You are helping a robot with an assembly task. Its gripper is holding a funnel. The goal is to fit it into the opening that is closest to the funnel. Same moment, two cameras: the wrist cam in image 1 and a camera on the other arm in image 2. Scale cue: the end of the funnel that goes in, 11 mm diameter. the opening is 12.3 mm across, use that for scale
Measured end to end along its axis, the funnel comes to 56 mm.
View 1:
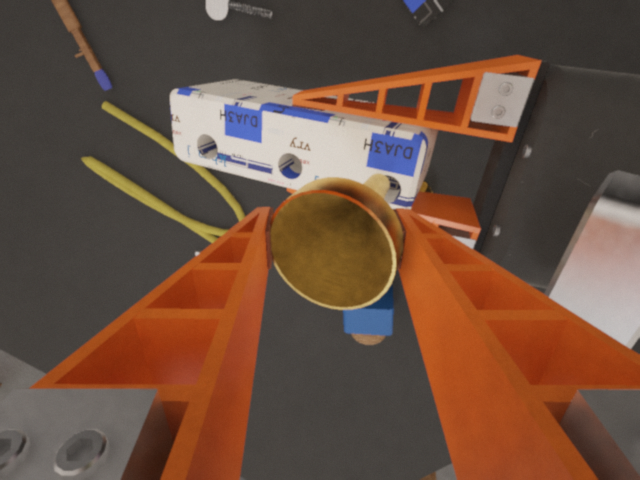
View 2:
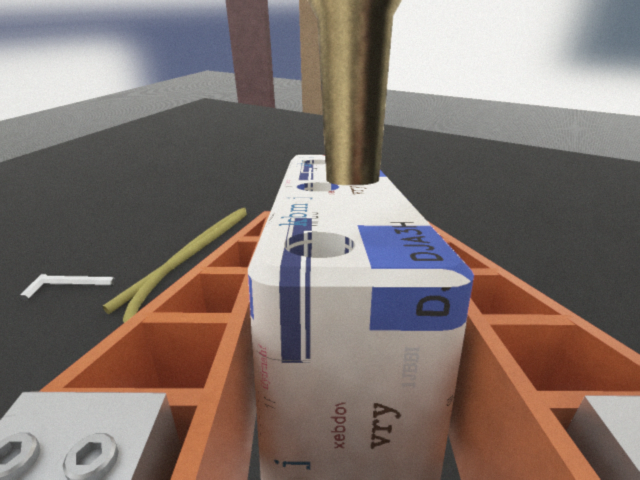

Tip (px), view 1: [378, 184]
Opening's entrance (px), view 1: [386, 189]
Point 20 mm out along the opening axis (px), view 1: [374, 206]
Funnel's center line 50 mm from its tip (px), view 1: [335, 243]
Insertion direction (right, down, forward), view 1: [0.38, -0.43, 0.82]
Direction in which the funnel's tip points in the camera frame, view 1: [0.39, -0.45, 0.81]
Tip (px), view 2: [352, 180]
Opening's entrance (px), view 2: [319, 243]
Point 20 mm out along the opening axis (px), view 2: [320, 122]
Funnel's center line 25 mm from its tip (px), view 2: [355, 8]
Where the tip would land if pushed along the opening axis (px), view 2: [350, 240]
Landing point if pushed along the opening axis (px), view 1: [384, 175]
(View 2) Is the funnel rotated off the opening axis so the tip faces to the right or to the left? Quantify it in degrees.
Right, 1°
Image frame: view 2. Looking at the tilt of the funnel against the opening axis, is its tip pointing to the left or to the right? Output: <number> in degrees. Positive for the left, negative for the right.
-1
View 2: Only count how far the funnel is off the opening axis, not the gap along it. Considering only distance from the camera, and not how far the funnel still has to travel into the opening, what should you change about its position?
Move it closer to the camera
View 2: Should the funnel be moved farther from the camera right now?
No
